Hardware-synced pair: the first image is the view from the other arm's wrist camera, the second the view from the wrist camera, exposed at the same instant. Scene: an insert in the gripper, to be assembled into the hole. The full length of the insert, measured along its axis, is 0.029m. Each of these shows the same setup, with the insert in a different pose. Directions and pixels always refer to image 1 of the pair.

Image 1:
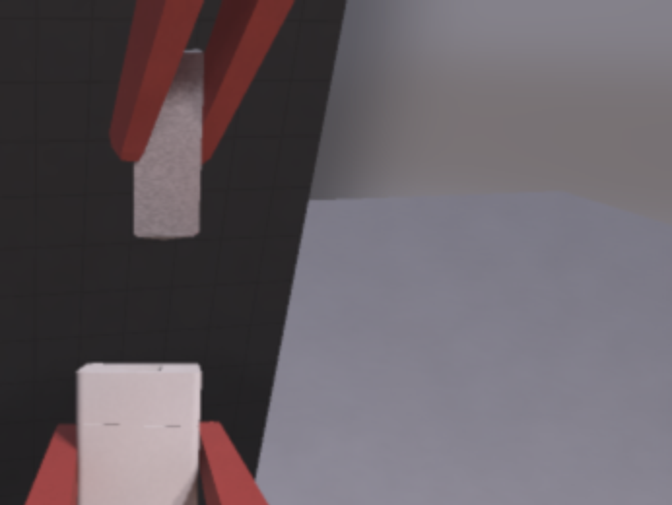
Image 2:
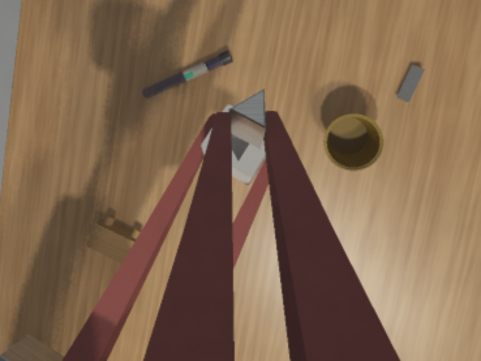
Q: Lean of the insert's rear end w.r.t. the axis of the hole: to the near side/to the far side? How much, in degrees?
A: 0.0°

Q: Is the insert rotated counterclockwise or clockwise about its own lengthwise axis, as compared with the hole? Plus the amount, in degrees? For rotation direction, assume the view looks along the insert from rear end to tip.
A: 32.6° counterclockwise

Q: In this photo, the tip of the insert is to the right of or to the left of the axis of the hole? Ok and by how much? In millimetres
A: 3.9 mm right

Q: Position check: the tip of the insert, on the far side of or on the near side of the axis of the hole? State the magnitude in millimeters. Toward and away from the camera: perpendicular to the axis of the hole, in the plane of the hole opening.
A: 0.5 mm to the near side

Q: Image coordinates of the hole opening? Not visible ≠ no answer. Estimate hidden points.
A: (140, 367)

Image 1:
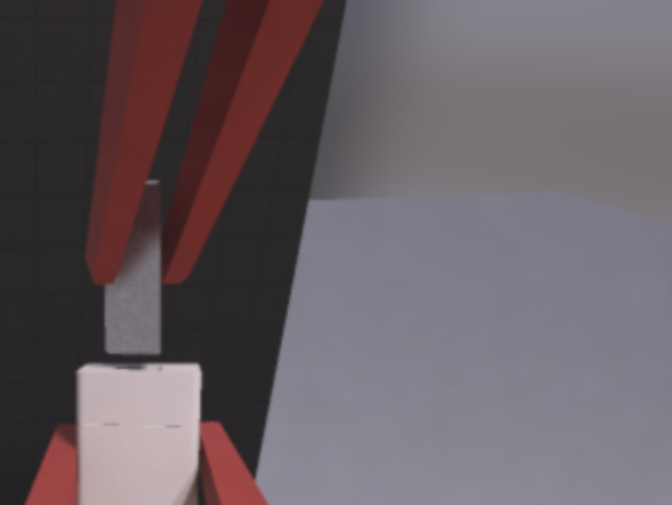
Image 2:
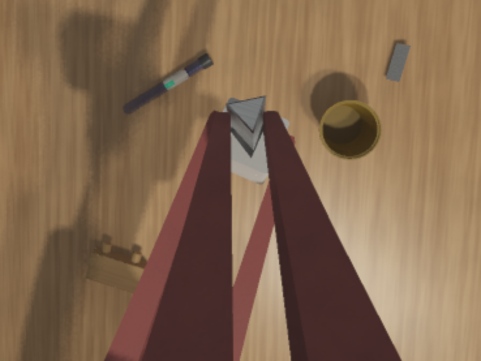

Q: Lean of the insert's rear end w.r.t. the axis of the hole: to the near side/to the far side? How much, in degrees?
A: 4.1° to the near side

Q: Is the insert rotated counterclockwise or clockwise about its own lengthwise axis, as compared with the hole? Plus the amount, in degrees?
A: 5.0° counterclockwise

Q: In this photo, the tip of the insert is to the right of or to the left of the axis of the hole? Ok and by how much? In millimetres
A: 0.1 mm right

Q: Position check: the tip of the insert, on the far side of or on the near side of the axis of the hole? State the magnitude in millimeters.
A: 0.6 mm to the far side

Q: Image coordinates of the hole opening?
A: (140, 367)
